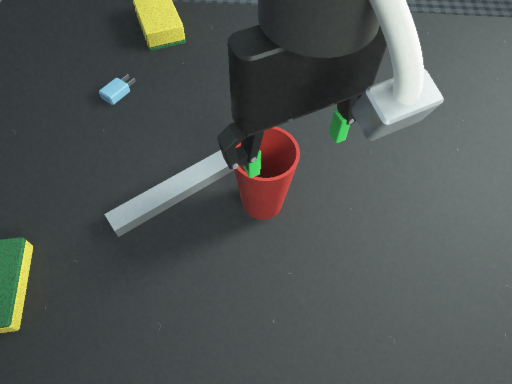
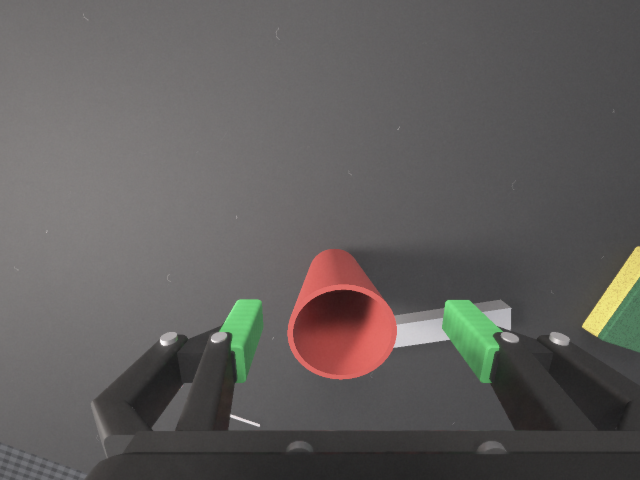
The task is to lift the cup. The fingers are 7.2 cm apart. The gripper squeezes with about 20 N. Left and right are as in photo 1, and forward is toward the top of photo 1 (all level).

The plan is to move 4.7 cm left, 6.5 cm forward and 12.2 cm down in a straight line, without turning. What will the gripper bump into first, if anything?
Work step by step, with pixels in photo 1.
Path of the gripper's tip: [295, 152] to [242, 169]
Height above the table: 16.0 cm to 3.9 cm
After 6.8 cm, a finger hits the cup at [295, 145].
Answer: The cup
